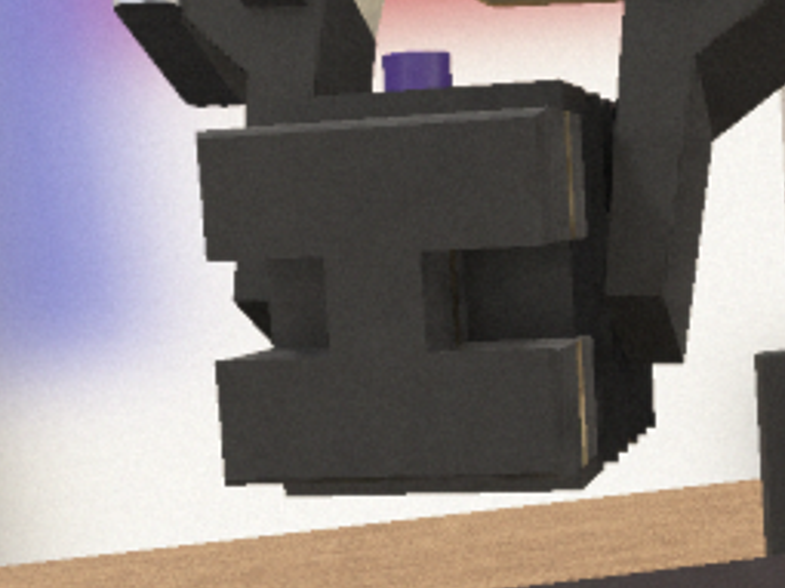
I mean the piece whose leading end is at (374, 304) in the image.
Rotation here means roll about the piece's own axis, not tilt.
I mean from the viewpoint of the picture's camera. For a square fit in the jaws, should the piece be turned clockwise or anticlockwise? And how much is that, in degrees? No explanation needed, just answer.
2° clockwise
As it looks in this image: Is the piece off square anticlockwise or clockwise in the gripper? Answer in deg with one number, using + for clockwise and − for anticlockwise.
-2
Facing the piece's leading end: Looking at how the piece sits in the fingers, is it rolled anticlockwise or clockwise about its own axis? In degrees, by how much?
2° anticlockwise
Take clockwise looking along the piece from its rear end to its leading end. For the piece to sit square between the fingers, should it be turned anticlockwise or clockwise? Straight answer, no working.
anticlockwise
